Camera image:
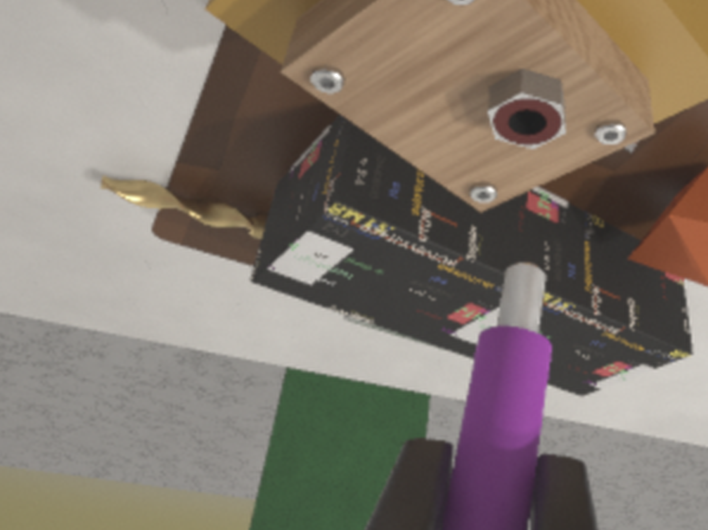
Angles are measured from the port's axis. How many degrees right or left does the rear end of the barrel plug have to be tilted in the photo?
7° right.
